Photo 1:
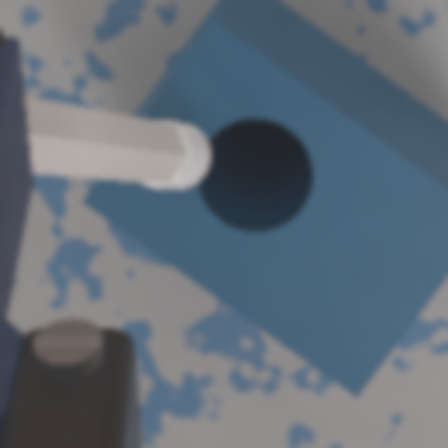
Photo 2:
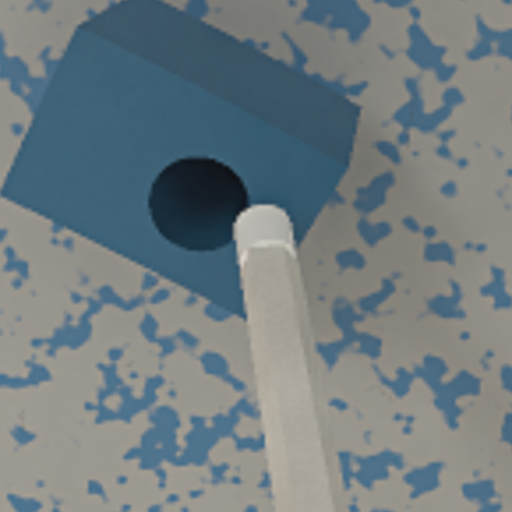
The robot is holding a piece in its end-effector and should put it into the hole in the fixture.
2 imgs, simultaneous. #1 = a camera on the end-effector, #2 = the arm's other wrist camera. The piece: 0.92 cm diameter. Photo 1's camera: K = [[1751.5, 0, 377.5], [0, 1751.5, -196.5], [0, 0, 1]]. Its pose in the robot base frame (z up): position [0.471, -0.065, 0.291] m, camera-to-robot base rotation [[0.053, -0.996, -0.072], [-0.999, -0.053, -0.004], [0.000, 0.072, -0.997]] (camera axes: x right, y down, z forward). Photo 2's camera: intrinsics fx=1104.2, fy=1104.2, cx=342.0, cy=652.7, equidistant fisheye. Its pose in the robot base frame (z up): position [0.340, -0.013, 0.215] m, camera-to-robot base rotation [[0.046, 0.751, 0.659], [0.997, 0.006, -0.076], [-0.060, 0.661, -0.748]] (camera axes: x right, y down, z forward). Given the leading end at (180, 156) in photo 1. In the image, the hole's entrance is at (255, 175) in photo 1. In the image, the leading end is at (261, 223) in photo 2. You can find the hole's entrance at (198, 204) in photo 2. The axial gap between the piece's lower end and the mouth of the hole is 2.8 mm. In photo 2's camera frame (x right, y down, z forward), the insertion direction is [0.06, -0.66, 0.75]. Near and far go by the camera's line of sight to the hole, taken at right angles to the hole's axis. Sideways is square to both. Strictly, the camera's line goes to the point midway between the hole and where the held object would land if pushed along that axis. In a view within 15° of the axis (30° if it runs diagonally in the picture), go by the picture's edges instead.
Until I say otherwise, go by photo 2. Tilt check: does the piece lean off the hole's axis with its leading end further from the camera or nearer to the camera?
Nearer
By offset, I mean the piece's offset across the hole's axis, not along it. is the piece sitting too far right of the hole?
yes
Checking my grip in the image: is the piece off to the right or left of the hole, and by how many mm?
Right, 10.9 mm
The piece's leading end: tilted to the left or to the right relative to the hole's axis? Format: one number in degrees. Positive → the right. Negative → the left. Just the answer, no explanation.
-18
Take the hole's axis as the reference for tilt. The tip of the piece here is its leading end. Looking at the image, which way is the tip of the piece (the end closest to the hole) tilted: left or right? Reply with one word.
left
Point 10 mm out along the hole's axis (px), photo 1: (250, 195)
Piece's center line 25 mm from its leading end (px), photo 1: (126, 148)
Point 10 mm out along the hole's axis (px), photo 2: (187, 224)
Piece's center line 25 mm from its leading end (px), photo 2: (278, 319)
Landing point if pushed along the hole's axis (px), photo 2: (263, 218)
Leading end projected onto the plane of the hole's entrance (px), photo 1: (183, 151)
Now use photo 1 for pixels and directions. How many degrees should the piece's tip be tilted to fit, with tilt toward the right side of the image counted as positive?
-15°
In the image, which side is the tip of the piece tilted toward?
Right
